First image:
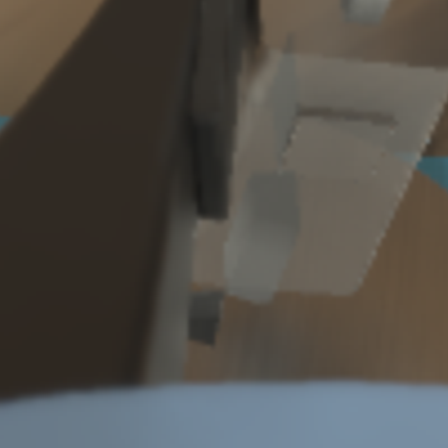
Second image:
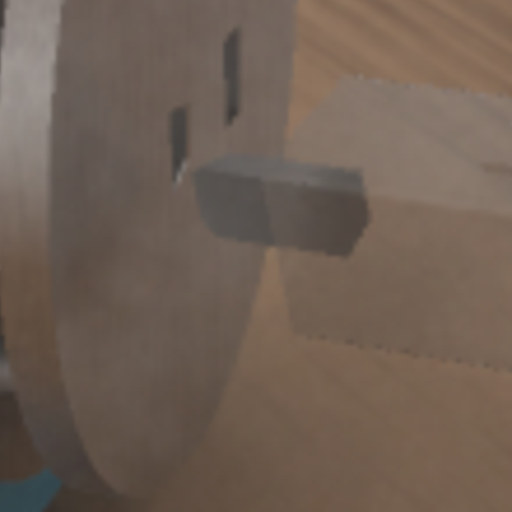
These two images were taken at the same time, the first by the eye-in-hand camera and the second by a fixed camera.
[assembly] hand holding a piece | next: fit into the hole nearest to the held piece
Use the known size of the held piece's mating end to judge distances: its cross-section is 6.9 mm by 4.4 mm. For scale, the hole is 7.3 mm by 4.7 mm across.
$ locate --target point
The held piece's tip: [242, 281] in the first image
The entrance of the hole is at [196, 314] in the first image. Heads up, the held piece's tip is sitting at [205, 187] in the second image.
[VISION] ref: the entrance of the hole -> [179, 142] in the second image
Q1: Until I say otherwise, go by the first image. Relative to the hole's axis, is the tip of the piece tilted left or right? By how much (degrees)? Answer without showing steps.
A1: Left, 13 deg
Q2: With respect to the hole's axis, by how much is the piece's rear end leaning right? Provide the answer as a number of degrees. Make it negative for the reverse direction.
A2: +13
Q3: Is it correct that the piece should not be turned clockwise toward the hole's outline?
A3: No
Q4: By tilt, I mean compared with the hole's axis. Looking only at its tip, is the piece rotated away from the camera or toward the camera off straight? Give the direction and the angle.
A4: Away from the camera, 7°
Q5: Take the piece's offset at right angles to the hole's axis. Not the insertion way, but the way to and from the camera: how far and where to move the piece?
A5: 1 mm closer to the camera
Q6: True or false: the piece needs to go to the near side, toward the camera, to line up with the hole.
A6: True
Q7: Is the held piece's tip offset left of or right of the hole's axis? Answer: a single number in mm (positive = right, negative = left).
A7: +5
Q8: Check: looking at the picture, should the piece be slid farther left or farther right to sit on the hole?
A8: Farther left
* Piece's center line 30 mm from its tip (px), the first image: [315, 90]
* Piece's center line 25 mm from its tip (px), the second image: [465, 226]
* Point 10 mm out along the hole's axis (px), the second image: [290, 153]
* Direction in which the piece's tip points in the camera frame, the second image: [-0.88, -0.11, 0.45]
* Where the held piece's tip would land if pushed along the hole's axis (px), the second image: [164, 183]
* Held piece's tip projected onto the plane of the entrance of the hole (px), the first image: [243, 304]
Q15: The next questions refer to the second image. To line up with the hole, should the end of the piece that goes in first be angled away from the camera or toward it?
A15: toward
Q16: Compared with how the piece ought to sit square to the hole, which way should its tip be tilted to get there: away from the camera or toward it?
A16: Toward it
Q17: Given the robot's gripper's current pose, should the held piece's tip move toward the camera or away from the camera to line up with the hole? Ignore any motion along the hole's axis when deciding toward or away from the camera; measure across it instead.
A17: Away
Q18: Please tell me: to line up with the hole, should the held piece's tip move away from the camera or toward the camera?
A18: Away
